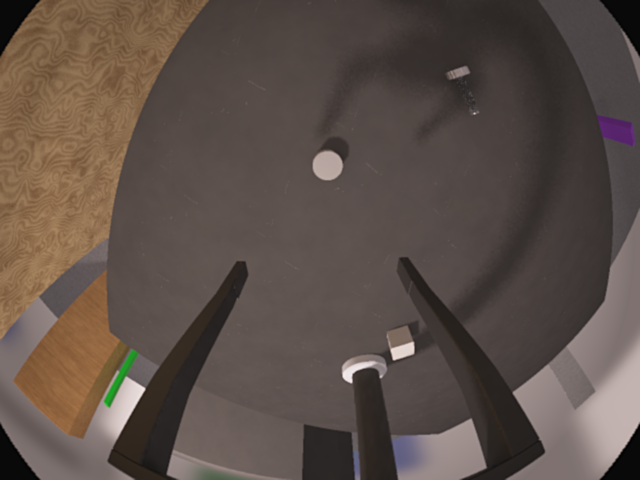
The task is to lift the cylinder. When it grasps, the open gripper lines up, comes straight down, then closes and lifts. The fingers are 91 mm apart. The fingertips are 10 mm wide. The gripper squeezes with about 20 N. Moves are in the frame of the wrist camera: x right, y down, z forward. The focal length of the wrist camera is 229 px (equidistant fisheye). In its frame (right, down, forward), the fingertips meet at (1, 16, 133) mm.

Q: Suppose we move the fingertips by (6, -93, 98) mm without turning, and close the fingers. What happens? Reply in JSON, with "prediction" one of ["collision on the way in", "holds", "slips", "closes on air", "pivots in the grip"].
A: {"prediction": "holds"}
